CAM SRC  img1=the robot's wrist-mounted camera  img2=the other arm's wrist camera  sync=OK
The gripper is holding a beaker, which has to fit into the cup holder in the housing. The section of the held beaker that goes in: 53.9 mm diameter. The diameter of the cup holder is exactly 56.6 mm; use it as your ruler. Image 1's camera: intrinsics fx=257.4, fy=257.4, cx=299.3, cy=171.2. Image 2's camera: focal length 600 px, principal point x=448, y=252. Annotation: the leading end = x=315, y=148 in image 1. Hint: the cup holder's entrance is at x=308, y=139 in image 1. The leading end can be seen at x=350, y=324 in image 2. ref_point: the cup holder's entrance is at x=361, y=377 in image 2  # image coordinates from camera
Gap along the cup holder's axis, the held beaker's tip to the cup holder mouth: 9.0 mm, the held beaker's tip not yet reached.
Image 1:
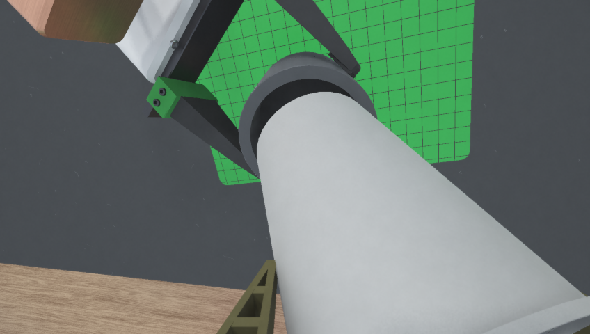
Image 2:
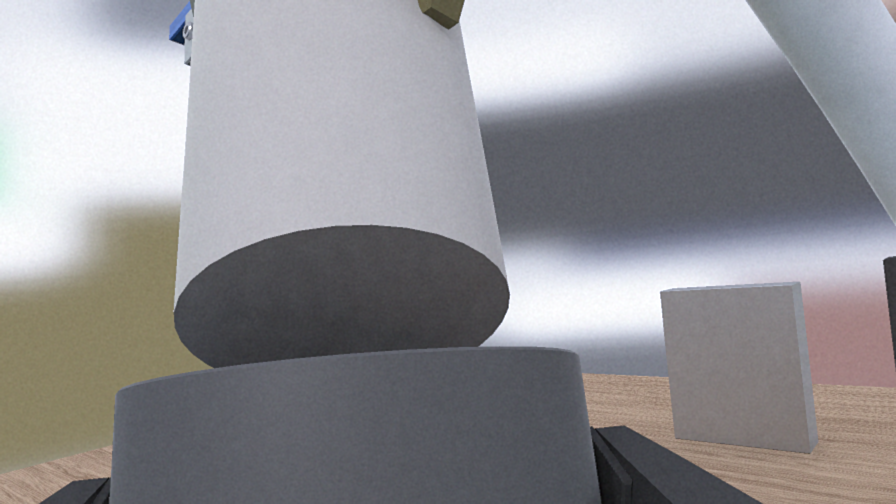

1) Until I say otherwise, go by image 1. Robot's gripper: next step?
Swing the beaker's rear end 14° to the left and 13° toward the viewer, pivoting on its leading end. Move the beaker 0.003 m to the left and 0.001 m toward the viewer. Then push it straight in.
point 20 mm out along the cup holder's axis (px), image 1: x=309, y=157
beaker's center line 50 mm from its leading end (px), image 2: x=337, y=117
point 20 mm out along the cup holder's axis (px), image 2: x=354, y=255
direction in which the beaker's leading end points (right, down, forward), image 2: [0.15, 0.81, -0.56]
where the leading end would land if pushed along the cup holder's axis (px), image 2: x=353, y=379
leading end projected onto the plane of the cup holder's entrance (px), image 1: x=314, y=140
